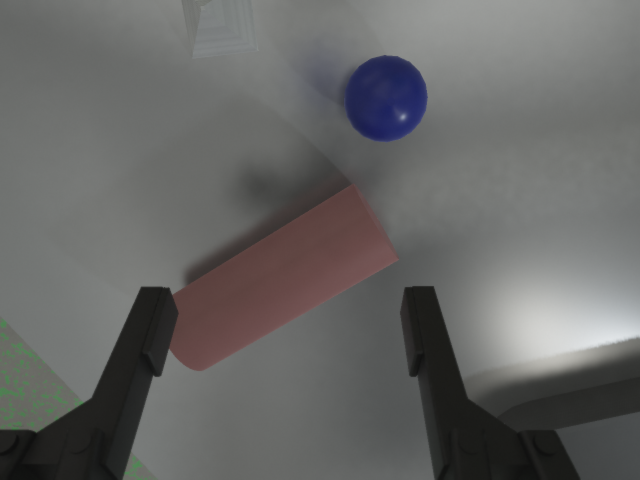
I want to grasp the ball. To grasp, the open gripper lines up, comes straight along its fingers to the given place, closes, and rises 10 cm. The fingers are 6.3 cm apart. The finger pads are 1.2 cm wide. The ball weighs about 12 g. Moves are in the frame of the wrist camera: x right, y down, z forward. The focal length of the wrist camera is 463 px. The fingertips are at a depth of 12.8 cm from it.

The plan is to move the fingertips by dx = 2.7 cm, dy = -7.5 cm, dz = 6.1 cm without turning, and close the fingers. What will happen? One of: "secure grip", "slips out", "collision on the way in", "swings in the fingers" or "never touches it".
secure grip

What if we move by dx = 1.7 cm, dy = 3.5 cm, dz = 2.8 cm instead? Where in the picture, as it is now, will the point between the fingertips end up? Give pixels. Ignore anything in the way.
(345, 390)

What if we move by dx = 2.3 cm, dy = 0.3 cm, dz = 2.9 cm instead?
(361, 298)

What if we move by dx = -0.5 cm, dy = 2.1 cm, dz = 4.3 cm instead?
(282, 340)

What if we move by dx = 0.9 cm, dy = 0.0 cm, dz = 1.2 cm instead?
(319, 294)
